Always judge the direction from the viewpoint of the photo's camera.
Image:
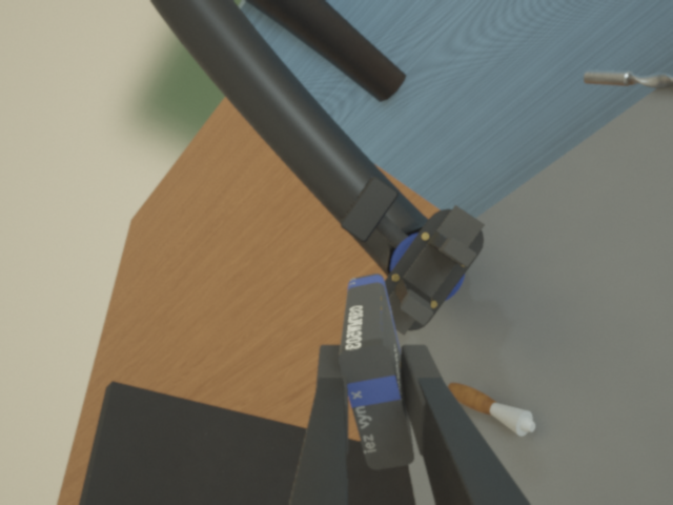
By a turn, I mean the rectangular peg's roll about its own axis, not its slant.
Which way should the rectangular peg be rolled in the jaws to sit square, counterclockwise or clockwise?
Clockwise
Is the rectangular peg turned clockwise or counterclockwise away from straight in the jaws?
Counterclockwise
